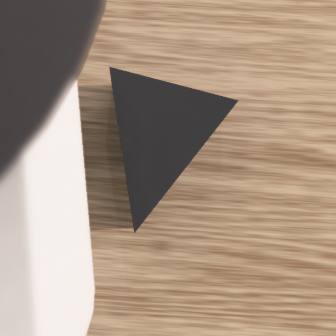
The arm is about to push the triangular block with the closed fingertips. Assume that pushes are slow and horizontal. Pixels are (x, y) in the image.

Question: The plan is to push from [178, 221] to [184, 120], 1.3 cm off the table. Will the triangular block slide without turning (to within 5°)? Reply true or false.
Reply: false
